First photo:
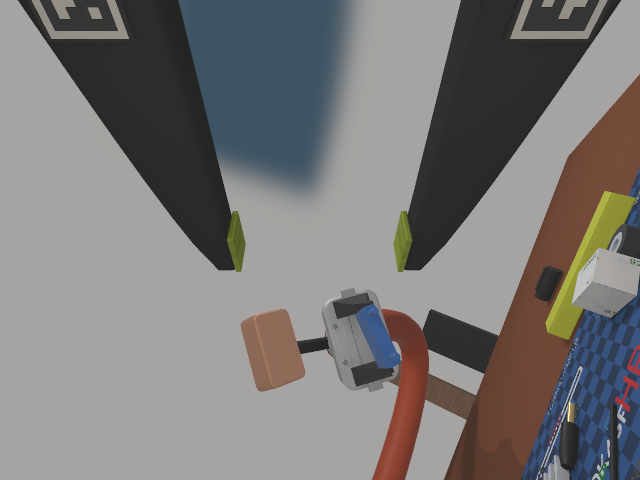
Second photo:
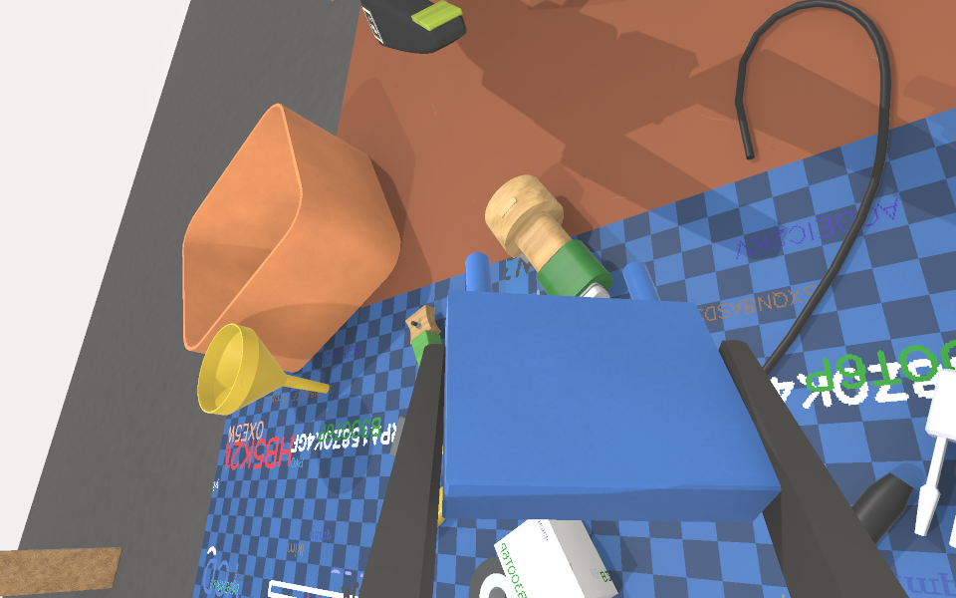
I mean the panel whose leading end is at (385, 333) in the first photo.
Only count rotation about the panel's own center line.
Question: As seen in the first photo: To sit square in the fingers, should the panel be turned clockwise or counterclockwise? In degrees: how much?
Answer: Clockwise, 8°

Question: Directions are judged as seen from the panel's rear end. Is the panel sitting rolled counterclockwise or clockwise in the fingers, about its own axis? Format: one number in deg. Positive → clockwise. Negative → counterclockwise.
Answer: 8

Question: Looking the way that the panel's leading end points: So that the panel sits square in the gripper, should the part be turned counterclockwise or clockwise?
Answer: Counterclockwise

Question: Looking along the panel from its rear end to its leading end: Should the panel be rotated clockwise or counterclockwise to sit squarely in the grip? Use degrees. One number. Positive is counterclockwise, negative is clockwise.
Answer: 8
